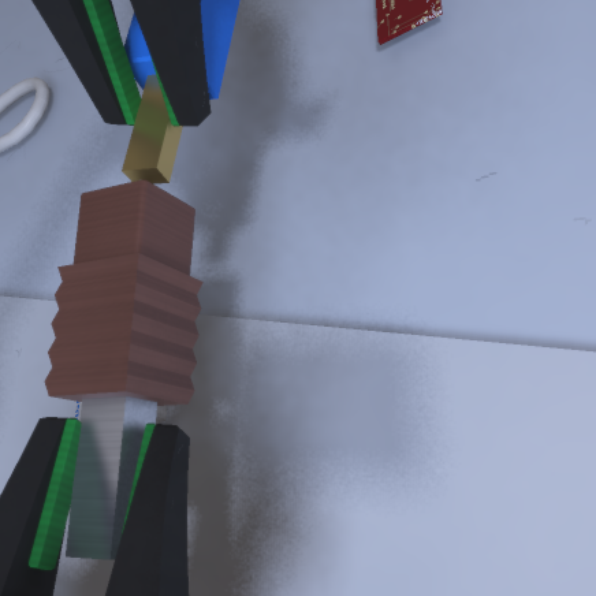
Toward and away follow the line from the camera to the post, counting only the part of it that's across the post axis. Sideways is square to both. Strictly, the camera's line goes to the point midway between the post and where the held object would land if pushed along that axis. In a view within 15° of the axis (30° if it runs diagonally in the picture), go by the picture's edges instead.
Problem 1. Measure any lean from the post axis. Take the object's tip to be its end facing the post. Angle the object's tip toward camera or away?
away

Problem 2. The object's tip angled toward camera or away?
toward

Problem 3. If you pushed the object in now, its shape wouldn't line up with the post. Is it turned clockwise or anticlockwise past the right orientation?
It's turned anticlockwise past it.

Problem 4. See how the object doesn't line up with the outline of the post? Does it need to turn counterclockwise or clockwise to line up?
clockwise

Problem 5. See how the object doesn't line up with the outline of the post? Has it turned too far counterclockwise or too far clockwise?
counterclockwise

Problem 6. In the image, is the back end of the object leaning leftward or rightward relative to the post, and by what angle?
Rightward, 7°

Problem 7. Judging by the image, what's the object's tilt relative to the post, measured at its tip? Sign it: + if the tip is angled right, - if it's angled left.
-7°

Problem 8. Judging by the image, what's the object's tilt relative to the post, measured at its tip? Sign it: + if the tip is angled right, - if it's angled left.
-7°

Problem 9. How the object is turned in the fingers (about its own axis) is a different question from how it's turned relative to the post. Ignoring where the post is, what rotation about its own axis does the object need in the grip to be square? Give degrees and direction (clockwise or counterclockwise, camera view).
24° clockwise

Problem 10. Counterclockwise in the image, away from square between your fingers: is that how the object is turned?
Yes
